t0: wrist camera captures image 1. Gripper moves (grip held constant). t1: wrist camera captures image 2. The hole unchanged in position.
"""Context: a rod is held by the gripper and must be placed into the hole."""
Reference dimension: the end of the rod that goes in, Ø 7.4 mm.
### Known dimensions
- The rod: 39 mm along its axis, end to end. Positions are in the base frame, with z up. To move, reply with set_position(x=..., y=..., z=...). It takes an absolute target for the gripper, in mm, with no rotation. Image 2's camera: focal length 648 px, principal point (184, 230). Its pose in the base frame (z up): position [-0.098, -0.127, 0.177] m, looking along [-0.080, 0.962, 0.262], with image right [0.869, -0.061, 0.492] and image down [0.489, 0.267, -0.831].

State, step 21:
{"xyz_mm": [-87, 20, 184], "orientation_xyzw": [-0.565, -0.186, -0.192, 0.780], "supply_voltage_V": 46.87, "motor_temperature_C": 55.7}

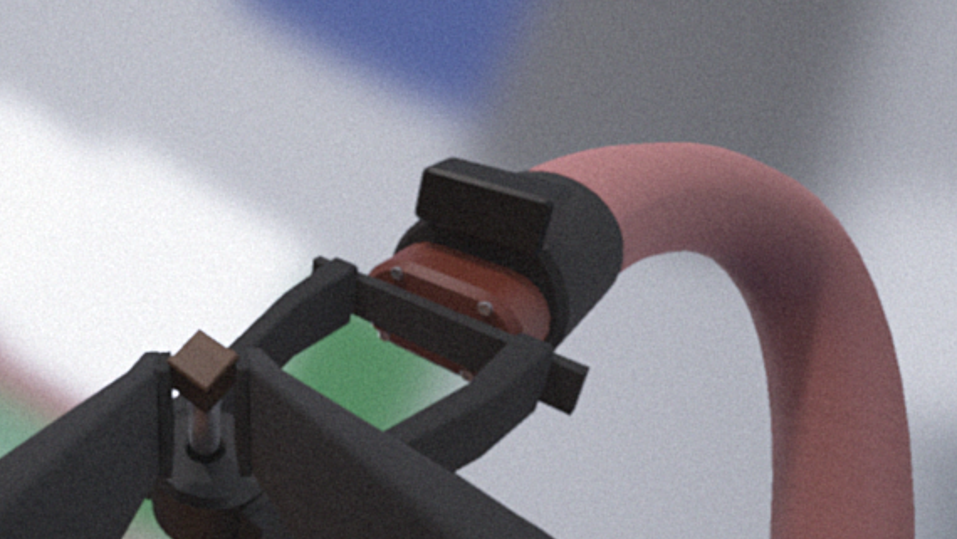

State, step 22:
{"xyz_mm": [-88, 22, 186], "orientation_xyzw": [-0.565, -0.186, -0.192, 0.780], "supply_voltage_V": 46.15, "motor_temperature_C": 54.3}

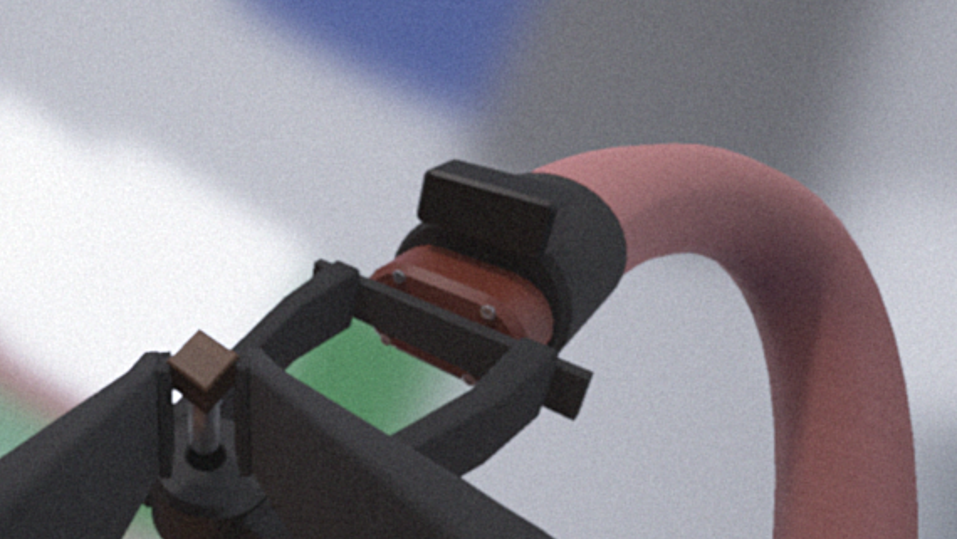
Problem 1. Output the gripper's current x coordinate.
-88

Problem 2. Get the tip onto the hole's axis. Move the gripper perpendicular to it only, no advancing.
set_position(x=-87, y=20, z=185)
